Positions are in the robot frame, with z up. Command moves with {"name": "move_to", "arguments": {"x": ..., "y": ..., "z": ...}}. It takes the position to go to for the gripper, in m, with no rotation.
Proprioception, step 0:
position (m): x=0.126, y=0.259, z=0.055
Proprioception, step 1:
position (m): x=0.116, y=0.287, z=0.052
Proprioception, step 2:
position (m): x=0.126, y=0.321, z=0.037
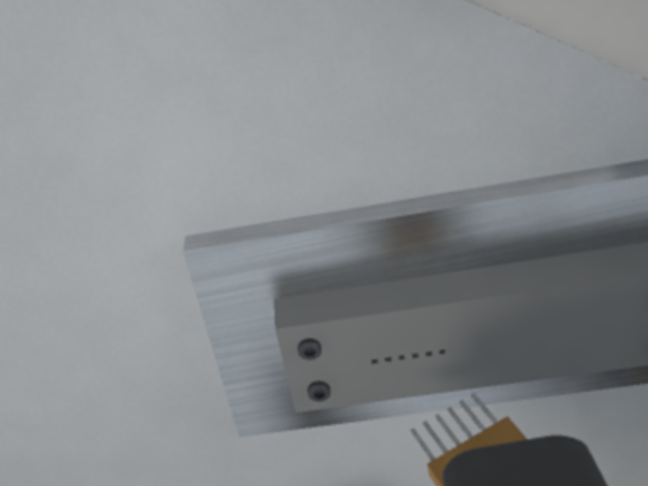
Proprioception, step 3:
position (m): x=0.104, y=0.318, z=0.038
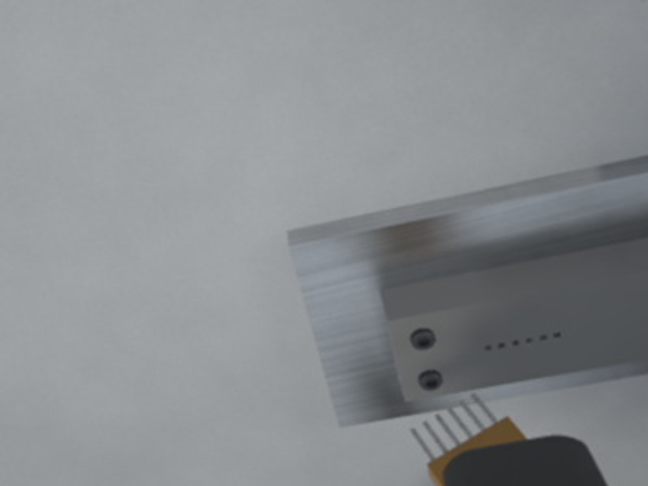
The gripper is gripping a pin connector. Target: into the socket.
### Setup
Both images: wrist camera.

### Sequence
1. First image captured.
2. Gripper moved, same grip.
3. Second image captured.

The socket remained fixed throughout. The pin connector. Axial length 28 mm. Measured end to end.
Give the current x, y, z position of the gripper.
x=0.104, y=0.318, z=0.038
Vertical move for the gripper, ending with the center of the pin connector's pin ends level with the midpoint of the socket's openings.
{"name": "move_to", "arguments": {"x": 0.104, "y": 0.318, "z": 0.027}}
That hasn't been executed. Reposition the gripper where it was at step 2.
{"name": "move_to", "arguments": {"x": 0.126, "y": 0.321, "z": 0.037}}
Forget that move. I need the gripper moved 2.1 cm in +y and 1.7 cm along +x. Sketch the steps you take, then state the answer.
Now at x=0.104, y=0.318, z=0.038
Move by x=0.017, y=0.021, z=0.000
x: 0.104 + 0.017 = 0.121
y: 0.318 + 0.021 = 0.339
z: 0.038 + 0.000 = 0.038
=> {"name": "move_to", "arguments": {"x": 0.121, "y": 0.339, "z": 0.038}}
